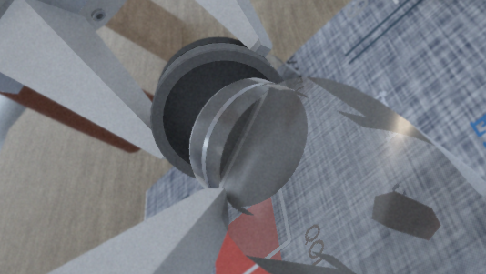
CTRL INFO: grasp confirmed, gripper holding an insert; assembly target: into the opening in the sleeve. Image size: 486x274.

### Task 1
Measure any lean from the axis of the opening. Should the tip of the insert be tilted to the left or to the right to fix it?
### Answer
The tip should be tilted to the right.

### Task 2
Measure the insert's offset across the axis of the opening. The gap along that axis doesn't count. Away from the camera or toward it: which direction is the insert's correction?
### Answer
Toward the camera.

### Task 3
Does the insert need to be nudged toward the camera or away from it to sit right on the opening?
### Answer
Toward it

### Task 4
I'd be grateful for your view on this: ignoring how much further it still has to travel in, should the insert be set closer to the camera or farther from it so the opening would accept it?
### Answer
closer

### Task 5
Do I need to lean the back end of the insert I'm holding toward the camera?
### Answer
Yes.

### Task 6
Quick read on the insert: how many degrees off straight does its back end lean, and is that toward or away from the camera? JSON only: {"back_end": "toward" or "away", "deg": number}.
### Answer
{"back_end": "away", "deg": 12}

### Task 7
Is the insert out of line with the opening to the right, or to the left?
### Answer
right

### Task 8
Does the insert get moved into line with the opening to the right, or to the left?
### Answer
left
